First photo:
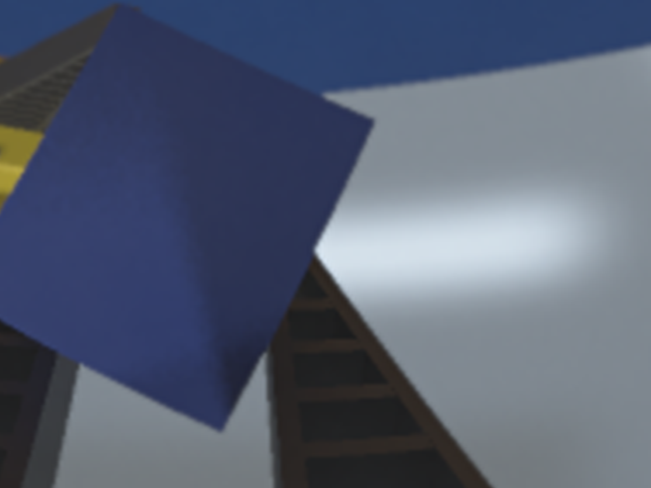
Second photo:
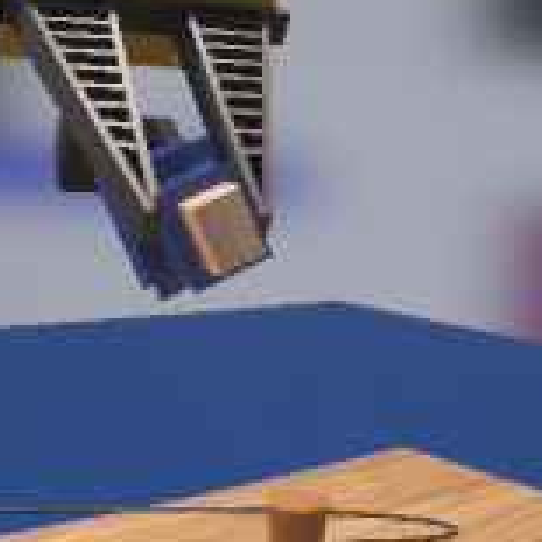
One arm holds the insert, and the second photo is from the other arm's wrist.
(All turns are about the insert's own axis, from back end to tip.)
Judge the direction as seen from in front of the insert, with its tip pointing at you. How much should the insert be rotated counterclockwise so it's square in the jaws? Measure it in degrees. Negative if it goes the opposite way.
-27
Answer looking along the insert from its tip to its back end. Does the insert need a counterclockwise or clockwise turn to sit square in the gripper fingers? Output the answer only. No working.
clockwise
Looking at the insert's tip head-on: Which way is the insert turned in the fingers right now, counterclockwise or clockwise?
counterclockwise
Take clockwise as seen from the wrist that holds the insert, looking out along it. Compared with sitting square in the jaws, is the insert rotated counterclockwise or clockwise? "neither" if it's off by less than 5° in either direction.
clockwise
